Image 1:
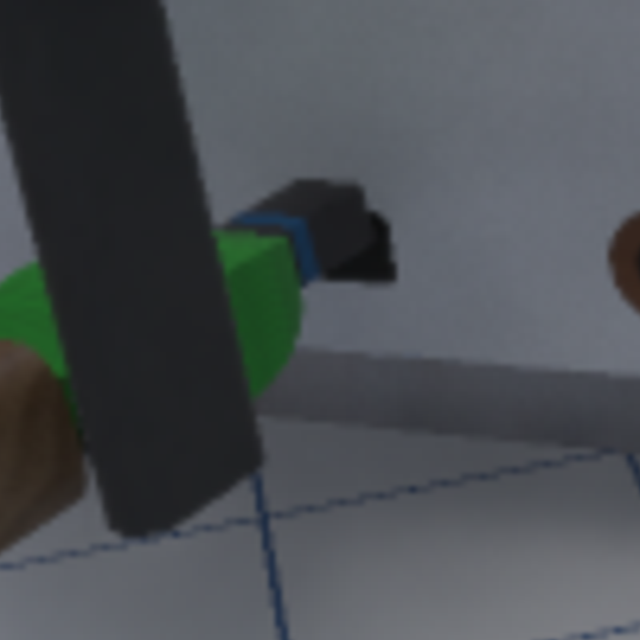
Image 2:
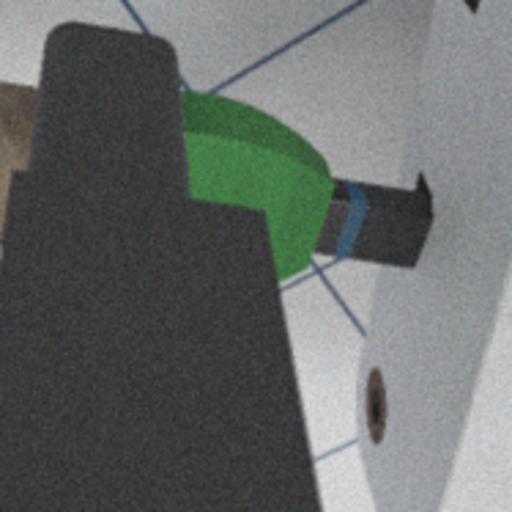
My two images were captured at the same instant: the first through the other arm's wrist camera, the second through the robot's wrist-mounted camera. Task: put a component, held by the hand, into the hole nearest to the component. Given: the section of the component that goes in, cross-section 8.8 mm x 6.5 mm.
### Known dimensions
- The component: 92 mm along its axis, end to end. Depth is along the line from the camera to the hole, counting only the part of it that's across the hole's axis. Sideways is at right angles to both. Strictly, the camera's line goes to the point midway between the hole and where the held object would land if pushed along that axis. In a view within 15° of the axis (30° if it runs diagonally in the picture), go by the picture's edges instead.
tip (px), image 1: [336, 210]
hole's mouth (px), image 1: [350, 247]
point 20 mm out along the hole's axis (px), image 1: [241, 326]
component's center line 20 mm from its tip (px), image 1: [204, 292]
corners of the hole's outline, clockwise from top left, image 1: [301, 208], [387, 213], [399, 286], [314, 279]
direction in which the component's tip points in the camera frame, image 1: [0.56, -0.50, 0.66]
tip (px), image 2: [419, 231]
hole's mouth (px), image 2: [419, 213]
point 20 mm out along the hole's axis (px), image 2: [272, 210]
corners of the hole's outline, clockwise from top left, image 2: [419, 166], [434, 197], [419, 260], [406, 228]
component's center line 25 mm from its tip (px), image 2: [234, 201]
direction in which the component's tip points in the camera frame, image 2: [0.98, 0.15, 0.10]
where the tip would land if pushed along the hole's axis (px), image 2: [427, 231]
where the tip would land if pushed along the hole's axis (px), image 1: [342, 206]
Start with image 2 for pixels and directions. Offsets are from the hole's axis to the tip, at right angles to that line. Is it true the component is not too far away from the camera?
Yes
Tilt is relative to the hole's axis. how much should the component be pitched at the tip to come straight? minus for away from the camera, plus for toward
+3.0°
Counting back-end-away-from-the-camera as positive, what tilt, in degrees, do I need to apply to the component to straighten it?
3.0 degrees
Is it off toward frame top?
No
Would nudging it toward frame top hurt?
No
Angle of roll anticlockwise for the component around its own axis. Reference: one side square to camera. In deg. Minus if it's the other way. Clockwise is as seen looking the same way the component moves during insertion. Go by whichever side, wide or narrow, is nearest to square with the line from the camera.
-28.3
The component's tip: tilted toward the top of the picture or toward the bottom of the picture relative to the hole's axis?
down
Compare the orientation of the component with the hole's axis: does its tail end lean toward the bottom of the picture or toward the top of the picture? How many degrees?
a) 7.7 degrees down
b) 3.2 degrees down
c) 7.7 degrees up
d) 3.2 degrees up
c
